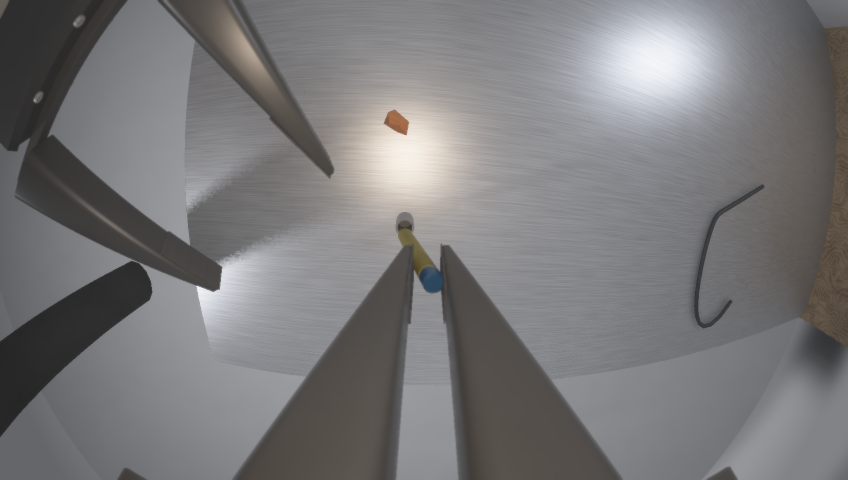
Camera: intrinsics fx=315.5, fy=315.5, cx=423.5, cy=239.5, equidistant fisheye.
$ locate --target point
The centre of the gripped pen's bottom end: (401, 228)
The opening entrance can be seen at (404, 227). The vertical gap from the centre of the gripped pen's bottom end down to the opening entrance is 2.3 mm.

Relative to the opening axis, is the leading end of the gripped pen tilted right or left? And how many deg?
left, 9°

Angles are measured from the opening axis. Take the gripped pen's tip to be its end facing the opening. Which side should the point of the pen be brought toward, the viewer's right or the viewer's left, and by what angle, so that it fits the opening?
The viewer's right, 9°
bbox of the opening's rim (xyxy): [397, 220, 412, 234]
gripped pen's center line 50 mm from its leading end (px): (413, 250)
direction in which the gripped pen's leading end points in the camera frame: [-0.20, -0.26, 0.94]
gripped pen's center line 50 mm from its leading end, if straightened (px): (399, 250)
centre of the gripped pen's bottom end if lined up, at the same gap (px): (404, 228)
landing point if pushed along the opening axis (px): (401, 228)
